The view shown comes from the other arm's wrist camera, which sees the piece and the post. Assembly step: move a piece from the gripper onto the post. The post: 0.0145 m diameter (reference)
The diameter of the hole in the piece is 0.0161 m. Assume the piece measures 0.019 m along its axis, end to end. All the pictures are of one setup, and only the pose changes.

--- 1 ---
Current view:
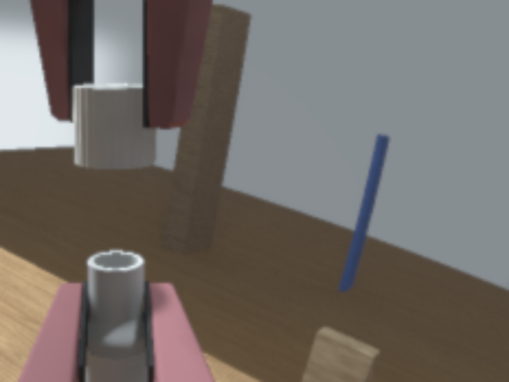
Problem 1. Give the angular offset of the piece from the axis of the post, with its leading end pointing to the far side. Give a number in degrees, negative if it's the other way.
0.0
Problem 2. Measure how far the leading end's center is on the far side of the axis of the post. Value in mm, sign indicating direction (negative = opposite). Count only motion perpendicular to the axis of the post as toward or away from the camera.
0.0

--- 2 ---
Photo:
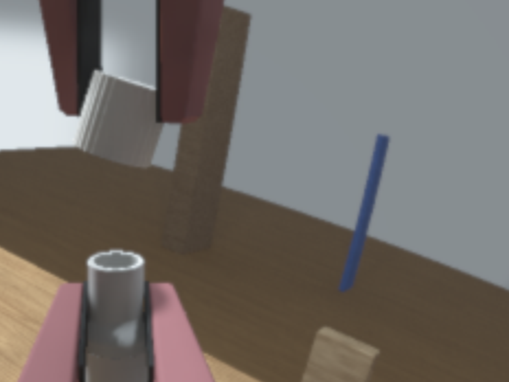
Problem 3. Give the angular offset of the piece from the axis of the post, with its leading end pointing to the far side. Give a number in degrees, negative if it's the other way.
-0.4
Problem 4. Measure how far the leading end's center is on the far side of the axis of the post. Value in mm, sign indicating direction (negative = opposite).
1.5

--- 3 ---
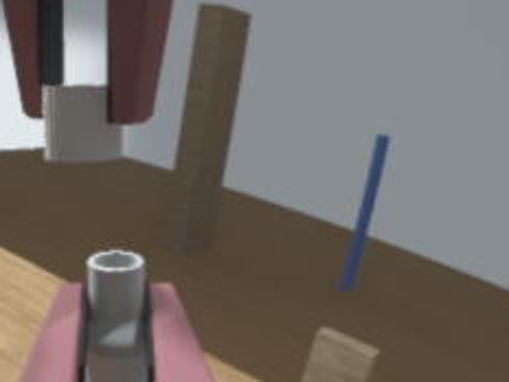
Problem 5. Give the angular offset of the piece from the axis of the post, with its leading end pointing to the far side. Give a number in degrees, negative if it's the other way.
-2.6
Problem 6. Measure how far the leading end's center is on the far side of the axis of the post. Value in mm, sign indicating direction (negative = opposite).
7.0

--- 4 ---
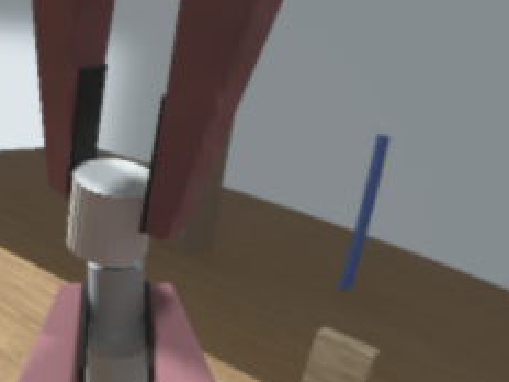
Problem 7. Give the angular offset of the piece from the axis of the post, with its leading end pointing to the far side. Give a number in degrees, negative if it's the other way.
14.3
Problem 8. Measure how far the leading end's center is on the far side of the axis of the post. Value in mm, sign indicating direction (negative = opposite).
-4.2

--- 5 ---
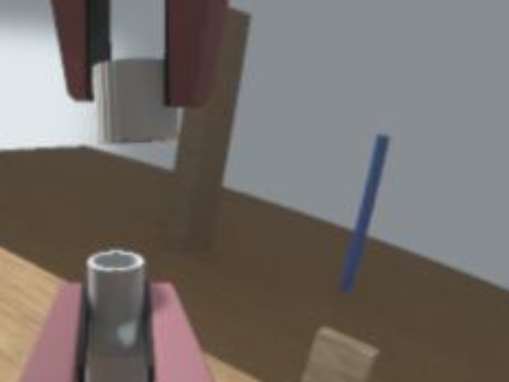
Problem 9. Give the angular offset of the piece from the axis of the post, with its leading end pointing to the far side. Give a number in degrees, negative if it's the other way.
-12.0
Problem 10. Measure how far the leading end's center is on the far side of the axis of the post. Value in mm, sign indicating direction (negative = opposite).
-0.7

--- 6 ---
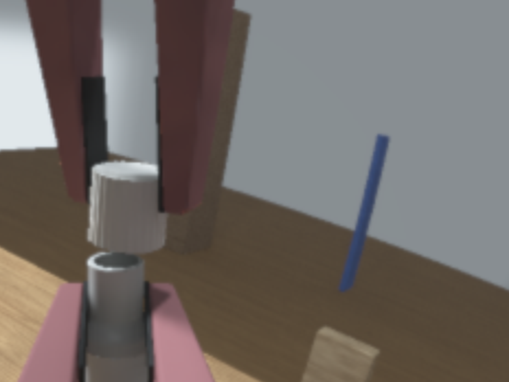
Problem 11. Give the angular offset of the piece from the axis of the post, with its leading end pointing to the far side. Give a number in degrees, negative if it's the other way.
2.4
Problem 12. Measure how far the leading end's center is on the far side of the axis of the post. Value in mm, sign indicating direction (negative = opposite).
4.7

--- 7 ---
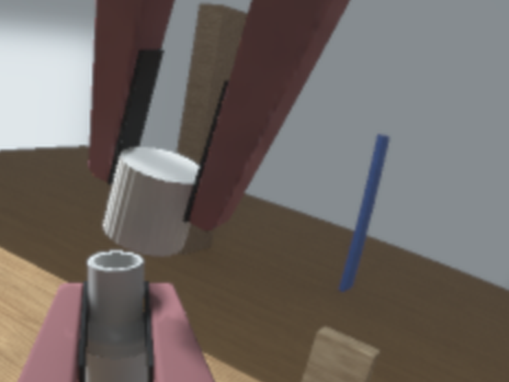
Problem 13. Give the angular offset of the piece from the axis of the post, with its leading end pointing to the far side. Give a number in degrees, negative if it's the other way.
10.1
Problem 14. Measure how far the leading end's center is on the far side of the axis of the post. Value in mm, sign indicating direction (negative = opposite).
-7.3

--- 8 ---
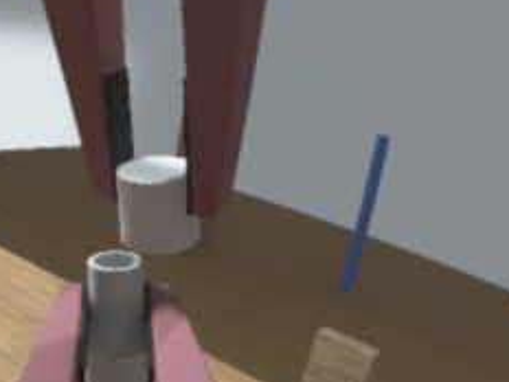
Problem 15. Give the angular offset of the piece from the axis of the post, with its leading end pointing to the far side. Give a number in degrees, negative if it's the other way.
8.4
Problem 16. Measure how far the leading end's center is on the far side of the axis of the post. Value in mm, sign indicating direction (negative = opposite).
3.0
